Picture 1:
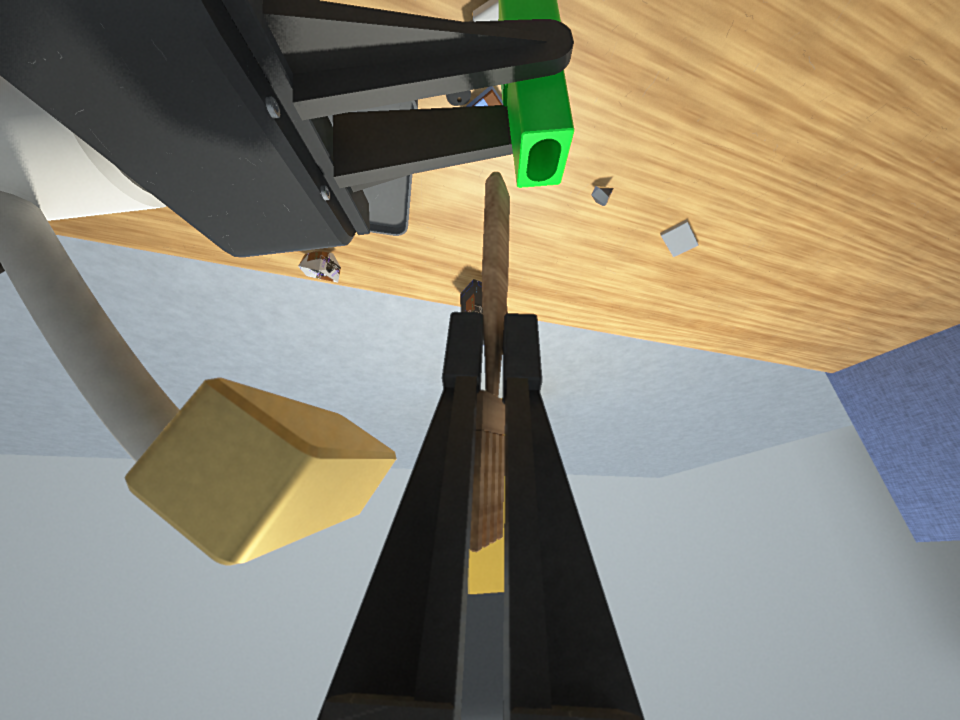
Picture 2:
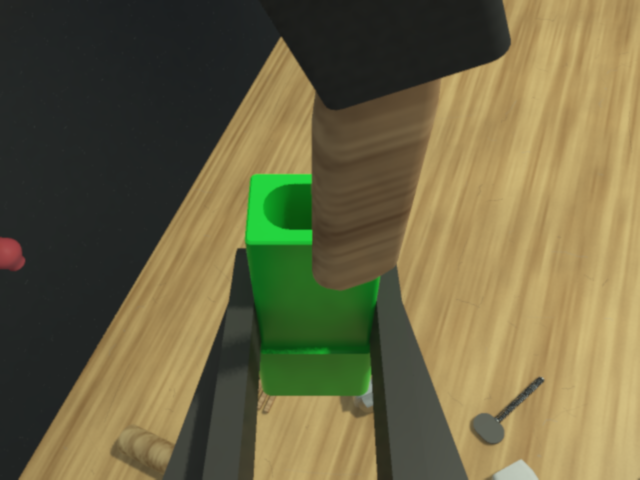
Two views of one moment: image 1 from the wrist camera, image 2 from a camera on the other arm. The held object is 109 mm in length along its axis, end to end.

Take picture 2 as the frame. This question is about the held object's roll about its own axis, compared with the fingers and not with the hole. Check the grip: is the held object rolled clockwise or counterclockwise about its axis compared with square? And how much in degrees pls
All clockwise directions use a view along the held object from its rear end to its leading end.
Counterclockwise, 20.2°
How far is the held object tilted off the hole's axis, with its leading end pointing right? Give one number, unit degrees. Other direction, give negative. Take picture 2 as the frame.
-0.4
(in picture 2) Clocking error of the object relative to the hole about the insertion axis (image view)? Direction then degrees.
CCW 20.2 deg
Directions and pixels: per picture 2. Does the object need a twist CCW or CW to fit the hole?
It needs a 20.2° twist CW.
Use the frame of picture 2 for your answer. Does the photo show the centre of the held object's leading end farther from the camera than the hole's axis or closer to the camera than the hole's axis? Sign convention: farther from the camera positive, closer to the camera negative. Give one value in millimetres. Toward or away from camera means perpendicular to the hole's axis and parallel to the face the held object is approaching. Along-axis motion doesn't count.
-13.7
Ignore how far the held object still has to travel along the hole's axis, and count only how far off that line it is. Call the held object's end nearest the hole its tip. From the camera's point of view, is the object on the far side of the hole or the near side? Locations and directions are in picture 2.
The near side
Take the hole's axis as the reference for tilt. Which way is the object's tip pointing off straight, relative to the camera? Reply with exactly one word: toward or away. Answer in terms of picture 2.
away
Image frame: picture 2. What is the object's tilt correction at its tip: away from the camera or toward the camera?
The tip needs 6.3° toward the camera.
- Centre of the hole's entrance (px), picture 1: (543, 161)
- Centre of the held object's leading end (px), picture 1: (498, 179)
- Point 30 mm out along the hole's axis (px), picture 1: (555, 246)
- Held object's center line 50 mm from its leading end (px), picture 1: (494, 323)
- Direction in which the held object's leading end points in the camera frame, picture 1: [0.04, -0.97, 0.26]
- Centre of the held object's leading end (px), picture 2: (354, 275)
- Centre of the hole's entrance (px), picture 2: (315, 206)
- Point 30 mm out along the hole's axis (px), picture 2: (315, 51)
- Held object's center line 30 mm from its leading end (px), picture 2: (370, 148)
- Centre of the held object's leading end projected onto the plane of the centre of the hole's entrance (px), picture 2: (353, 277)
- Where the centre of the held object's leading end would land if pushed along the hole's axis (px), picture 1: (498, 178)
